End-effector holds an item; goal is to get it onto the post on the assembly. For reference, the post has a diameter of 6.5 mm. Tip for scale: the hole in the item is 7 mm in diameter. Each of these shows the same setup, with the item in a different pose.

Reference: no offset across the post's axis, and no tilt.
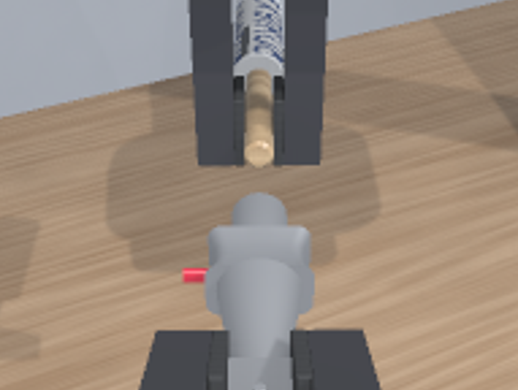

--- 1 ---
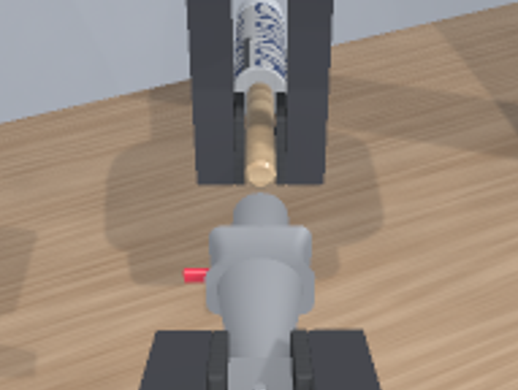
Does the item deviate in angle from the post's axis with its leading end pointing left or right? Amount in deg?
0 deg
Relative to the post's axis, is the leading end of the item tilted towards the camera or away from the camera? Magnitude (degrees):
0 deg
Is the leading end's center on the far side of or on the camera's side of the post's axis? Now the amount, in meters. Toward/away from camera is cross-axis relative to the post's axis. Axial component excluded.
0.000 m
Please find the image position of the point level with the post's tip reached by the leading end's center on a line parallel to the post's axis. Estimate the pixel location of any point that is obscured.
(260, 176)

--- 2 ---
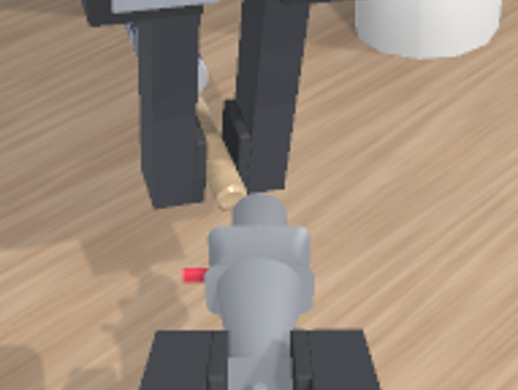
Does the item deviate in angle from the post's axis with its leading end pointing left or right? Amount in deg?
13 deg right
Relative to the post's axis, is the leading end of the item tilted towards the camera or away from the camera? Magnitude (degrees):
17 deg away
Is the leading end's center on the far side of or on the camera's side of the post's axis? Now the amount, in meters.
0.001 m to the far side
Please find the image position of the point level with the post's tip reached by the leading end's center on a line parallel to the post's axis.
(250, 198)

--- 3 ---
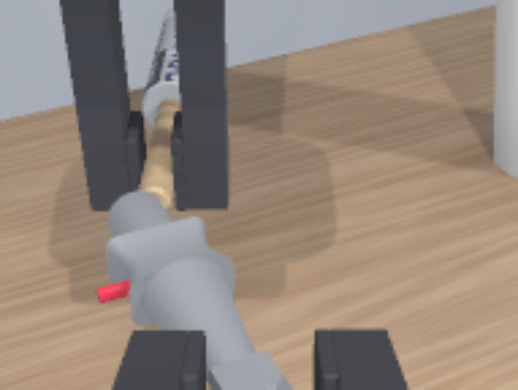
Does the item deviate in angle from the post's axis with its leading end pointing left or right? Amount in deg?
25 deg left
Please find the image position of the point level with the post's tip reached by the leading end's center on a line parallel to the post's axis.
(137, 200)
